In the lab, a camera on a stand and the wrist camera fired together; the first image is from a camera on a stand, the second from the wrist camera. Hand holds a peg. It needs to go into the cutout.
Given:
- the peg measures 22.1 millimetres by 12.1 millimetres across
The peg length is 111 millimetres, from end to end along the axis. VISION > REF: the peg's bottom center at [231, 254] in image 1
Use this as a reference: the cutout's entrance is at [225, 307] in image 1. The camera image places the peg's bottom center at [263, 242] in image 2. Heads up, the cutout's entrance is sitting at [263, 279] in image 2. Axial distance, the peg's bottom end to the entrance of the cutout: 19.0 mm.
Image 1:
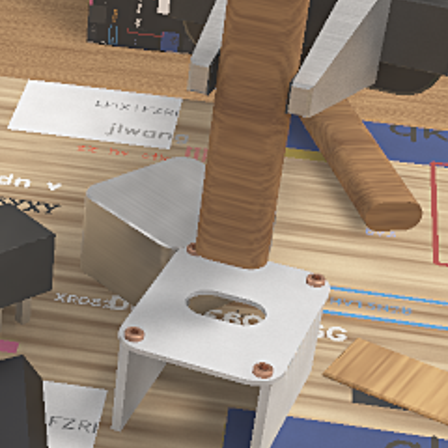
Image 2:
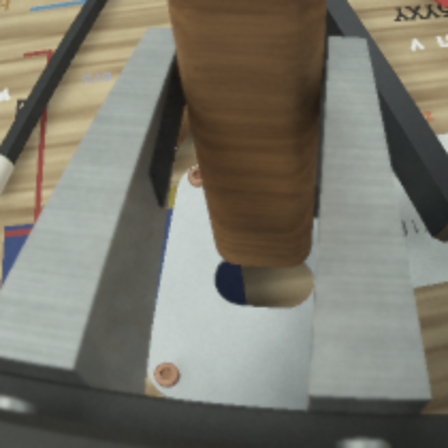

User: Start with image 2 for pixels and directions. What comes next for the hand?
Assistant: It's lined up and straight, so push it straight in.
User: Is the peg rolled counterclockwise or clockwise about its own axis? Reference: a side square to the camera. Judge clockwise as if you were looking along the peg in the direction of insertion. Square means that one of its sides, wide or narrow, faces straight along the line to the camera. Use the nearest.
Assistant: Clockwise
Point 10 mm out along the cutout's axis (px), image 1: [229, 279]
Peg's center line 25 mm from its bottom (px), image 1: [242, 179]
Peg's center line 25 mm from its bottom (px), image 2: [259, 185]
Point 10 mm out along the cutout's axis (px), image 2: [262, 262]
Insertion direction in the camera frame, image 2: [-0.02, 0.63, 0.78]
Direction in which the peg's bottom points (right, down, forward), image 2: [-0.02, 0.62, 0.78]
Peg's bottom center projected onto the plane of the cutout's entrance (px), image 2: [266, 275]
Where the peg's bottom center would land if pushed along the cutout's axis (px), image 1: [223, 308]
